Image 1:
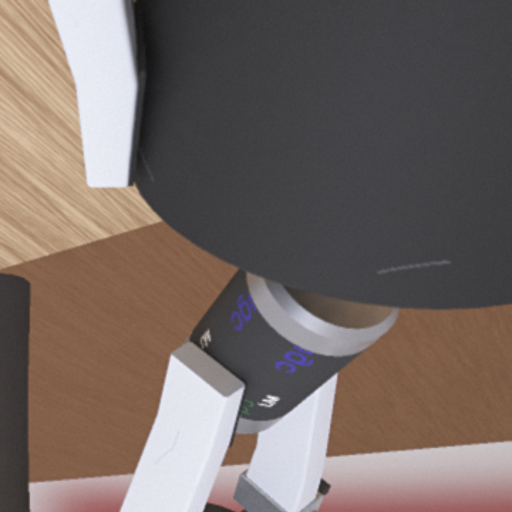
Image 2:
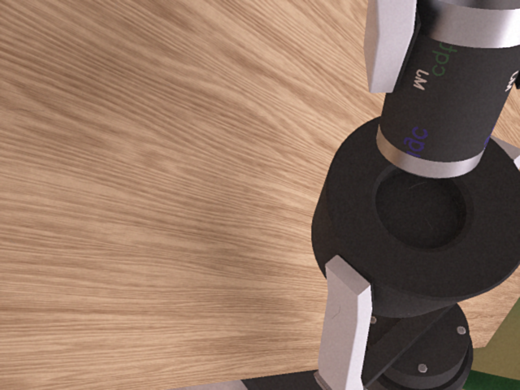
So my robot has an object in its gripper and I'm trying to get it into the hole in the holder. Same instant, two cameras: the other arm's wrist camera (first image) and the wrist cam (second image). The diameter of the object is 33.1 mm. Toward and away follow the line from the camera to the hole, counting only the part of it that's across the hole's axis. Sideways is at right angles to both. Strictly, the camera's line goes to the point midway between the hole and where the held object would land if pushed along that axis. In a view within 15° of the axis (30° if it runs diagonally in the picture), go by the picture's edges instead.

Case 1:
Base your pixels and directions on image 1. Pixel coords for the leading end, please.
(335, 270)
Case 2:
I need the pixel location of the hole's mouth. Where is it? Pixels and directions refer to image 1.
(383, 173)
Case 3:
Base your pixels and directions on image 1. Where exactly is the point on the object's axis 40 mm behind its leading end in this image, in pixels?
(252, 356)
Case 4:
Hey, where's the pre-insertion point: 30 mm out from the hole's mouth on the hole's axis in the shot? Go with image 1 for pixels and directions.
(342, 306)
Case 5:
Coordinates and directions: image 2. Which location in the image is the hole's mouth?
(422, 203)
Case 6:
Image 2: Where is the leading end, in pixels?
(425, 149)
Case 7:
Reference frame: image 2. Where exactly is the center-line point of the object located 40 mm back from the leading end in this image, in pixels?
(463, 32)
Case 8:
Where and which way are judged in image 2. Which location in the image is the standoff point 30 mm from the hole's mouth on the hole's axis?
(454, 170)
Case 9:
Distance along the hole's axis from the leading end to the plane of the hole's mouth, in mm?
29.0 mm
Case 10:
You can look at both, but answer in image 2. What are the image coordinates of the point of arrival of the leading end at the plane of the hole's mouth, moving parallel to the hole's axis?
(399, 184)
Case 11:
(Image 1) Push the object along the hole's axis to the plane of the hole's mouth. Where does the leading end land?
(371, 143)
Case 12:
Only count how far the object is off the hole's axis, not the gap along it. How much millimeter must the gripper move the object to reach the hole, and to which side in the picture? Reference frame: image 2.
8.0 mm to the right
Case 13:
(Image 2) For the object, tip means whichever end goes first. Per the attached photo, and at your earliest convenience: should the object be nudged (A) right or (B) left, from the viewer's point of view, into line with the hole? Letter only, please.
A
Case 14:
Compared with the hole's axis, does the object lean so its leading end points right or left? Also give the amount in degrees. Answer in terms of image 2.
right, 1°
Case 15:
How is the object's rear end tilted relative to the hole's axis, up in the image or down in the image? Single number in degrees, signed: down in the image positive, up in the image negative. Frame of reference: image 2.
-23
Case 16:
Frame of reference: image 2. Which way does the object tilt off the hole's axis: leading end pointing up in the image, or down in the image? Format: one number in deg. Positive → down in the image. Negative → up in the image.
23
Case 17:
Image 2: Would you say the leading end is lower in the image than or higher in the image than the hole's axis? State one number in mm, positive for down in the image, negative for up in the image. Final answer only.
-8.2
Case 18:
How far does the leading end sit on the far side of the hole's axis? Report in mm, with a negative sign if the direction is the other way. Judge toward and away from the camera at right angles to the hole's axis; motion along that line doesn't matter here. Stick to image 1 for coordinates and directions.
10.9
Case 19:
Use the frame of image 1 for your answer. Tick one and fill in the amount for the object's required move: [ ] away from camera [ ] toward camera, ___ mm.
Toward camera, 10.9 mm
